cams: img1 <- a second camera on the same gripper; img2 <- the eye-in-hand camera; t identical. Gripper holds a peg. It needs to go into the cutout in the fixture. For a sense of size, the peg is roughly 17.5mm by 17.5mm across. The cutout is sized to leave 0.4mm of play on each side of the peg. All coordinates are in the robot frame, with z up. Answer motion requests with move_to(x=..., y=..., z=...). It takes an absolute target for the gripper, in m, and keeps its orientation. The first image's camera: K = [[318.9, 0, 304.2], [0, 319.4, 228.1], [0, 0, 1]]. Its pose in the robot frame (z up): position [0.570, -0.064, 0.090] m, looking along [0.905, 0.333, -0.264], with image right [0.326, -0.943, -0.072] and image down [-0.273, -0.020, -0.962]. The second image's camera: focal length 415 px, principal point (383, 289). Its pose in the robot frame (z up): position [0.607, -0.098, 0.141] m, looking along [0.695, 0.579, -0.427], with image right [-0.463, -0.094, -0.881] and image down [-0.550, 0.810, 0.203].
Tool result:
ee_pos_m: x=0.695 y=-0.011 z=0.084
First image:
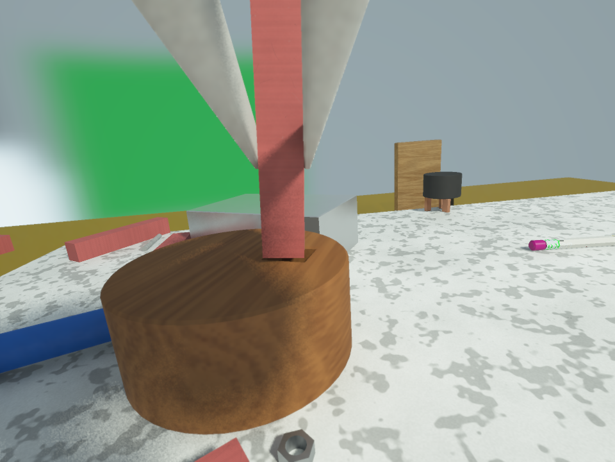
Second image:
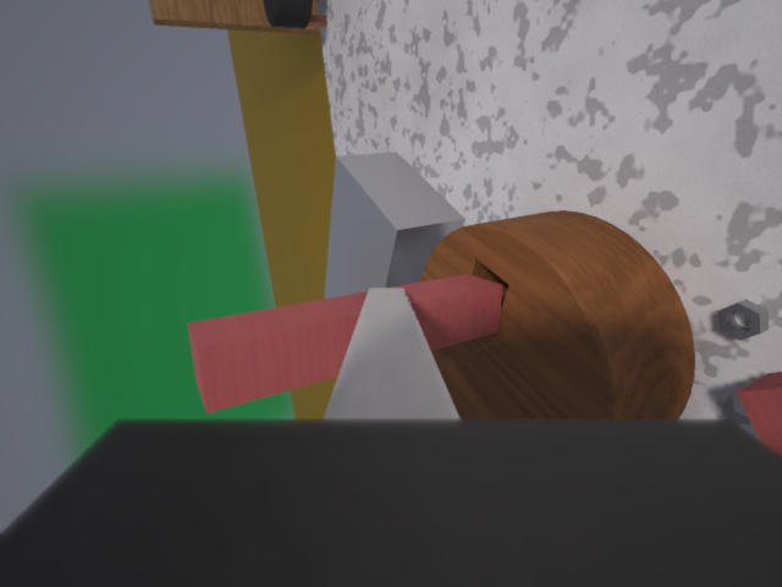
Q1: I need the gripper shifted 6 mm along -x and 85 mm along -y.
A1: move_to(x=0.689, y=-0.096, z=0.084)
